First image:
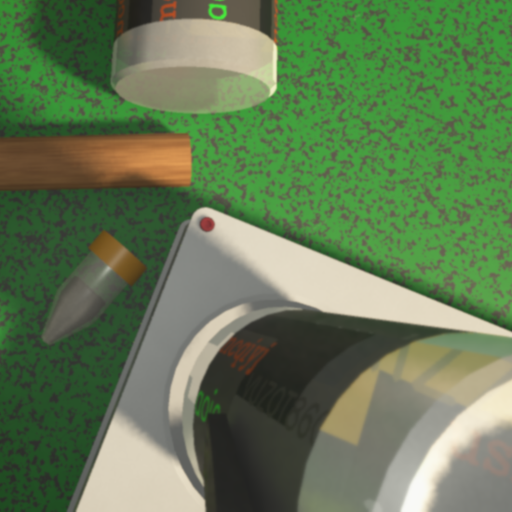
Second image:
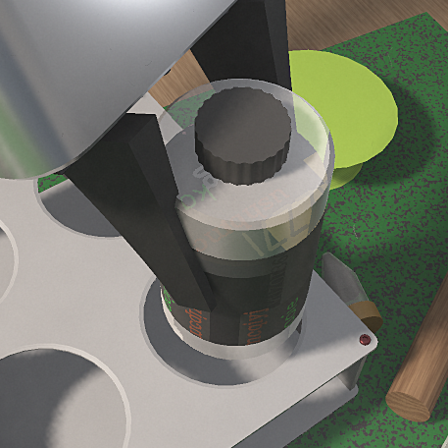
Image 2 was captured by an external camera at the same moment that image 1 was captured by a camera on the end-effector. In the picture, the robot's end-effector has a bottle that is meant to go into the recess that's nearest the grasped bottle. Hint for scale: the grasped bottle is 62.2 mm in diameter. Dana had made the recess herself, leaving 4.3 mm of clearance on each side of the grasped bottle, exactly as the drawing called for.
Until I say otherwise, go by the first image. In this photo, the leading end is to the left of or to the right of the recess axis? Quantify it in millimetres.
2.3 mm left

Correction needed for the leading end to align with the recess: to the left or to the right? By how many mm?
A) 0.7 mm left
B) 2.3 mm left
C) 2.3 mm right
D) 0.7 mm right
C

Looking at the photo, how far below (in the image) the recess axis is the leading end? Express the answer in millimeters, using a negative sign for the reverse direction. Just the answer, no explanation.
-2.8

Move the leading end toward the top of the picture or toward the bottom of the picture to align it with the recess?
Down

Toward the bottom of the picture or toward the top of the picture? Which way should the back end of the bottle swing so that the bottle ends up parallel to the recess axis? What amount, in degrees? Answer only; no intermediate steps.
0°

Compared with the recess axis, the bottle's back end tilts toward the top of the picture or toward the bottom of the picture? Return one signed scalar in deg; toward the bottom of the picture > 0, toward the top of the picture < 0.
0

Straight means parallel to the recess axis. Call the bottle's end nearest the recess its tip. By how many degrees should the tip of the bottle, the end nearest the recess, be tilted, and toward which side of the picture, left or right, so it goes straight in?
6° to the right

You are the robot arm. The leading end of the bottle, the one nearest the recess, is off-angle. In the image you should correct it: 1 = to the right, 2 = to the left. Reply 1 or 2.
1

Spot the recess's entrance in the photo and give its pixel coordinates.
(280, 414)

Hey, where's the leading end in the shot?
(284, 415)

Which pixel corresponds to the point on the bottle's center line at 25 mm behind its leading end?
(321, 437)

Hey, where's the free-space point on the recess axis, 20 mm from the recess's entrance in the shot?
(299, 431)

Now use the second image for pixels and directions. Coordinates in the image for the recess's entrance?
(223, 312)

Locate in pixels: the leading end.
(233, 294)

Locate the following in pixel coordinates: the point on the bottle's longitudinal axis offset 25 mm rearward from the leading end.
(235, 266)

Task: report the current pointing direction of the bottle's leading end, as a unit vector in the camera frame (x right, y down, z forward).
[-0.02, 0.53, 0.85]

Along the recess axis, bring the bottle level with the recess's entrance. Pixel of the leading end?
(231, 311)

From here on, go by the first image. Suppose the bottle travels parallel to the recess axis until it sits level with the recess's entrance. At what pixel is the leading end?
(273, 405)
